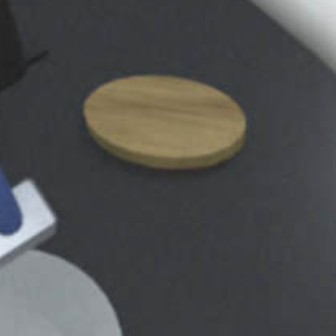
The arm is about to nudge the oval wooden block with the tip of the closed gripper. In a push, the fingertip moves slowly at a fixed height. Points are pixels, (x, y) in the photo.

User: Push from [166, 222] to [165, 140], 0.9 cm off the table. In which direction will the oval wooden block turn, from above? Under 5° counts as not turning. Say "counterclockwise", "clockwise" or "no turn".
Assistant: no turn
